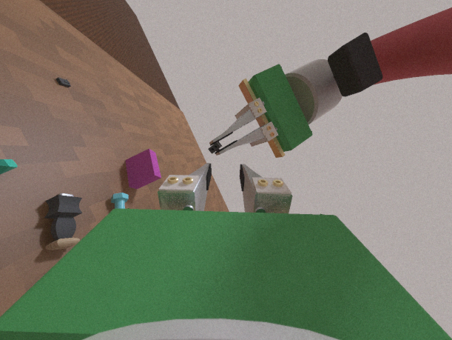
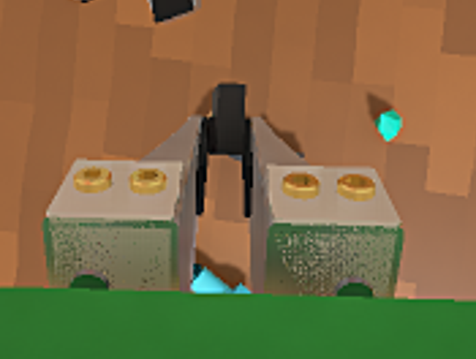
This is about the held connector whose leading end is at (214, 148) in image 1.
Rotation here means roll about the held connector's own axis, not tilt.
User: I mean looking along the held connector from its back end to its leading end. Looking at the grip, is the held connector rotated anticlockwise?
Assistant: no
